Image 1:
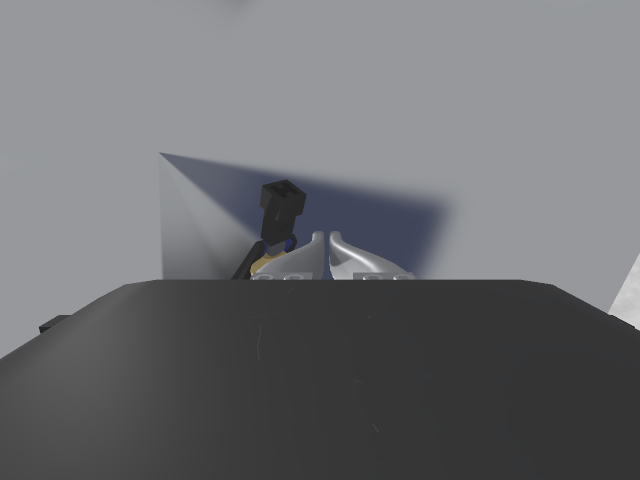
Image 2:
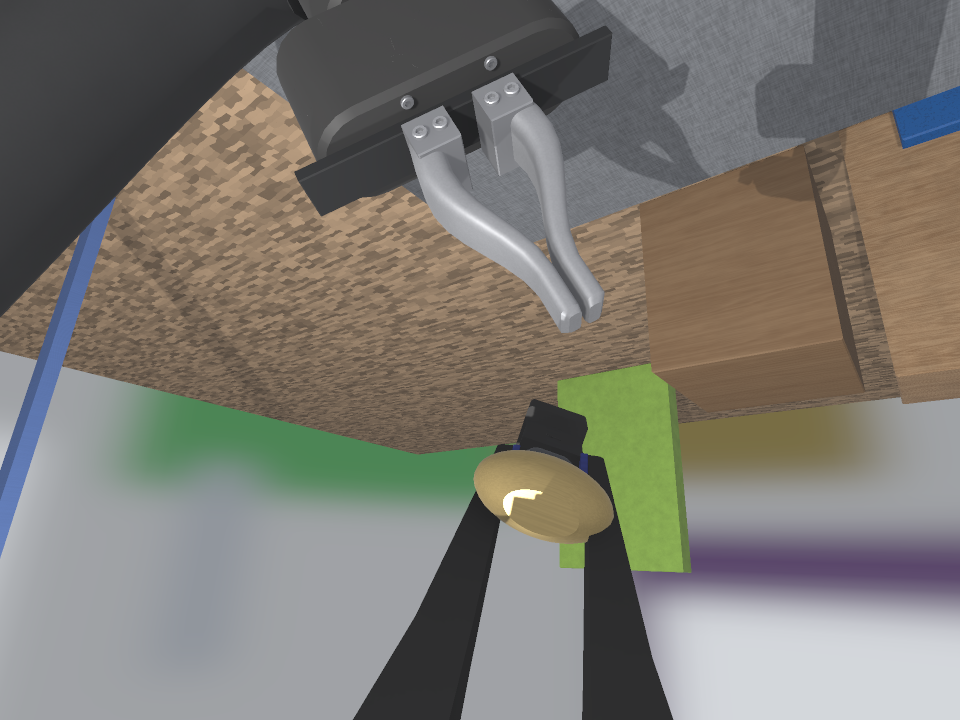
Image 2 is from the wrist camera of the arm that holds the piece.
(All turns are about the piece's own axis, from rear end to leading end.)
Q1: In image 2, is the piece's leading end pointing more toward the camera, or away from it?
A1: Away
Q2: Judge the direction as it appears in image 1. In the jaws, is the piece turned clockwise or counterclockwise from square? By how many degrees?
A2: 13° counterclockwise
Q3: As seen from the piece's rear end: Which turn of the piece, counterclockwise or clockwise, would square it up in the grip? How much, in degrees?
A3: 13° counterclockwise
